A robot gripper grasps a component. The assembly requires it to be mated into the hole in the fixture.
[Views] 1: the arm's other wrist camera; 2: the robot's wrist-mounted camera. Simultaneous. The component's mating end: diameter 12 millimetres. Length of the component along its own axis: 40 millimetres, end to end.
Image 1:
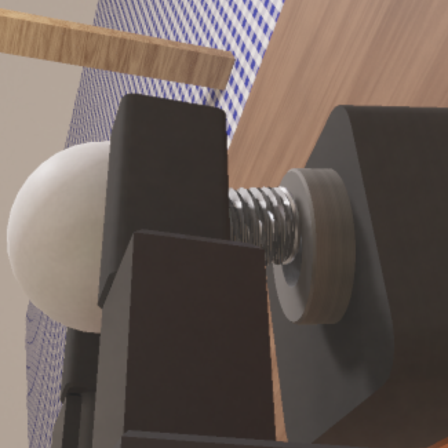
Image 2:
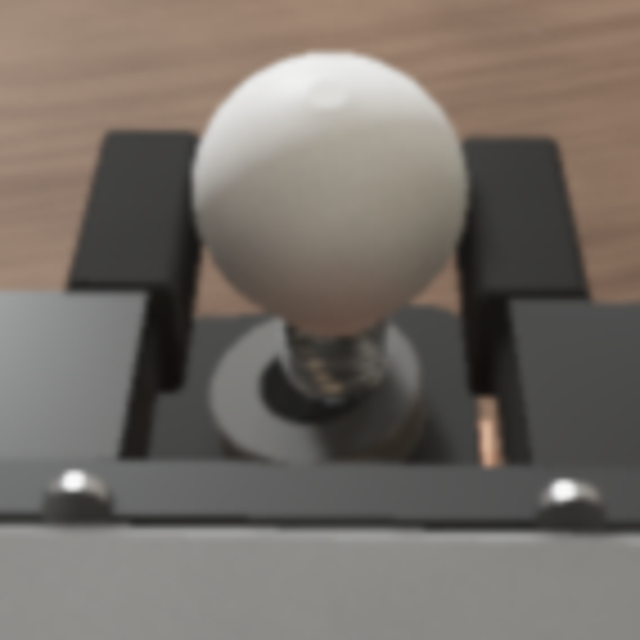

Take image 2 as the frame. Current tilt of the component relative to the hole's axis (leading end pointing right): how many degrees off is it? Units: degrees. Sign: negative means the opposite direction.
-5
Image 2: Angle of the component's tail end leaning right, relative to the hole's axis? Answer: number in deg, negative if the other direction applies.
5
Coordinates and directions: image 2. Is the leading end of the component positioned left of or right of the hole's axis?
Right
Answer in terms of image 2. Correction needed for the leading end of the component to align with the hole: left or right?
Left
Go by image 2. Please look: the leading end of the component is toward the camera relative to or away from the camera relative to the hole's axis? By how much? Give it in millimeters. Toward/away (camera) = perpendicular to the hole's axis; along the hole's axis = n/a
1.8 mm away
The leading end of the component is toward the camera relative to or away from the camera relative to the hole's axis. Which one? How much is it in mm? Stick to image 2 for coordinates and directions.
1.8 mm away
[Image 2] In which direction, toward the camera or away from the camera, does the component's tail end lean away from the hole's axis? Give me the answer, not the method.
Toward
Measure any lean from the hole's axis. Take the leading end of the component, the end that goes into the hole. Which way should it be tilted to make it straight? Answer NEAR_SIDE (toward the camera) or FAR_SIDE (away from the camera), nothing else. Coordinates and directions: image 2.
NEAR_SIDE
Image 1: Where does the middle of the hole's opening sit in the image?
[290, 245]
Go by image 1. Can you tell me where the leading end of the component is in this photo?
[285, 224]
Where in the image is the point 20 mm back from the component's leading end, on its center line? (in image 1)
[155, 232]
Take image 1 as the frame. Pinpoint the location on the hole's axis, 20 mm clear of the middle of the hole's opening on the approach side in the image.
[158, 245]
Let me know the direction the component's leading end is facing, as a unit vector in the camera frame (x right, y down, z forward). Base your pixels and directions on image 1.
[0.96, -0.03, 0.29]
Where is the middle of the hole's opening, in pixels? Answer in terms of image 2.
[314, 381]
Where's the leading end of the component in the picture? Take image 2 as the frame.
[335, 358]
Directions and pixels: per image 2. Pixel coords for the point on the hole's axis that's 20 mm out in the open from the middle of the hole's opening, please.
[288, 248]
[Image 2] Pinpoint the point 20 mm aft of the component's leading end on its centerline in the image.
[331, 240]
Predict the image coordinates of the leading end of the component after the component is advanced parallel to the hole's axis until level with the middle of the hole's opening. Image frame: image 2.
[336, 364]
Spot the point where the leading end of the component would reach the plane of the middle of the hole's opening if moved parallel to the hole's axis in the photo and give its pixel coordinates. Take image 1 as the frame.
[292, 224]
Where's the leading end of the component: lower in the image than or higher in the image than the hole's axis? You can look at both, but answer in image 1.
Higher
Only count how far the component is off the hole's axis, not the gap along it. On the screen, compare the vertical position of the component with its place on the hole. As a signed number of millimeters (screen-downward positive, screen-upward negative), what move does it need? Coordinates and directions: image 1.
+3.1 mm
